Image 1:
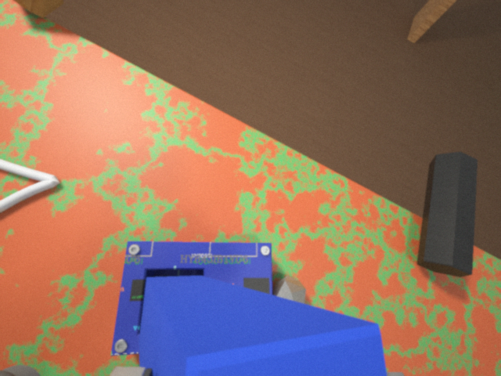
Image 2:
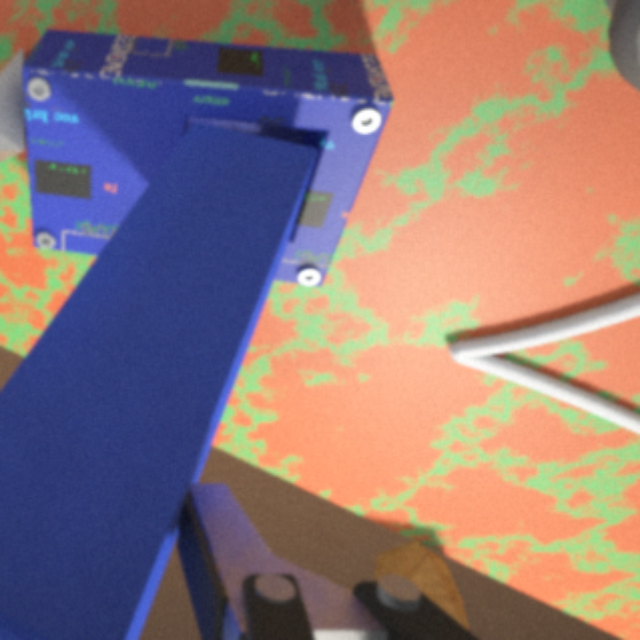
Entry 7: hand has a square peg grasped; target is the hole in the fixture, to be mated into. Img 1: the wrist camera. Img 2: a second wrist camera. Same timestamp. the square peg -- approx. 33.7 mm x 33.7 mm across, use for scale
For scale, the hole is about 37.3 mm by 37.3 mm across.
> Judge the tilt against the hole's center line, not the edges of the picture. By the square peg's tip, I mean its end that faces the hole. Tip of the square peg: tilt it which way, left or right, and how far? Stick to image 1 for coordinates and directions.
14° to the right
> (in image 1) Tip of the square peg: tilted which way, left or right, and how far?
14° to the left
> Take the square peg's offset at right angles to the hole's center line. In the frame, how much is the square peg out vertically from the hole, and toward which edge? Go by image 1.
2.0 mm, toward the bottom edge
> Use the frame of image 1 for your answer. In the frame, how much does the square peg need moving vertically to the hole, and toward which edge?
2.0 mm, toward the top edge
